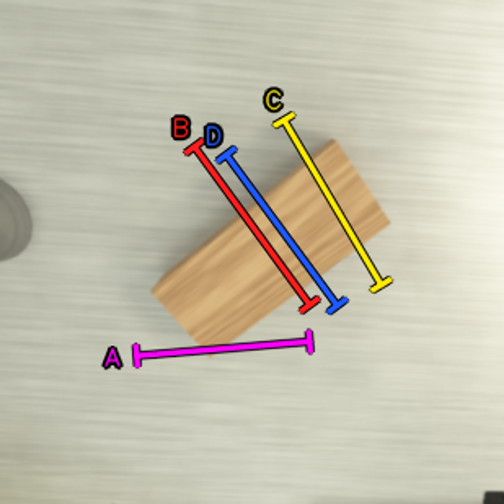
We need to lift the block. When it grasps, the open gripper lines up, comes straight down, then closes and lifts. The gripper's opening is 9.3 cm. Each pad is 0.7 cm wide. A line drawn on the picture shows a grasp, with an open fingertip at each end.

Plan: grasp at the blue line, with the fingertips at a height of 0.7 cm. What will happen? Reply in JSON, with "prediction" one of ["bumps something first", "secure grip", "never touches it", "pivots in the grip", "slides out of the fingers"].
{"prediction": "secure grip"}
